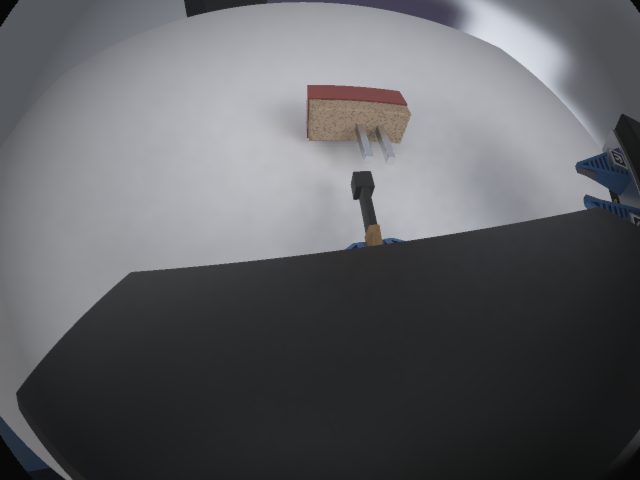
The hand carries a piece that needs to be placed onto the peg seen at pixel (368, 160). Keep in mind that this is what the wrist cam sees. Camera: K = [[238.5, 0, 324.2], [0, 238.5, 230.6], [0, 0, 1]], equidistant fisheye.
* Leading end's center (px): [360, 177]
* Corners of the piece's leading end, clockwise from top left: [352, 170], [371, 170], [367, 184], [350, 184]
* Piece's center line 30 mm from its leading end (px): [371, 229]
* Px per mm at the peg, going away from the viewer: 1.2
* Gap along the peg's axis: 14.4 mm
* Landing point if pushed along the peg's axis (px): [356, 158]
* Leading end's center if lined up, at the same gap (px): [373, 179]
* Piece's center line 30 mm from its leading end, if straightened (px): [371, 229]
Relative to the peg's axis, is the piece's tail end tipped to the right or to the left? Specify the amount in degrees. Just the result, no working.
0°
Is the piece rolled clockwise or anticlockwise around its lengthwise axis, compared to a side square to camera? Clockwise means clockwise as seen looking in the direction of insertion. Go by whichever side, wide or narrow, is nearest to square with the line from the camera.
Clockwise
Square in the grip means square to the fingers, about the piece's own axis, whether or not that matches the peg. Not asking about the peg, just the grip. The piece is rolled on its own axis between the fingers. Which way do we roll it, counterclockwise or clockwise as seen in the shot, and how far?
Counterclockwise, 9°
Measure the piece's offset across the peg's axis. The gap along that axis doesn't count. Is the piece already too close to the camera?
Yes
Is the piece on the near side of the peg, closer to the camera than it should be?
Yes
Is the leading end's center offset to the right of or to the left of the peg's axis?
Left
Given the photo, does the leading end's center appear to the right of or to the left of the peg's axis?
Left
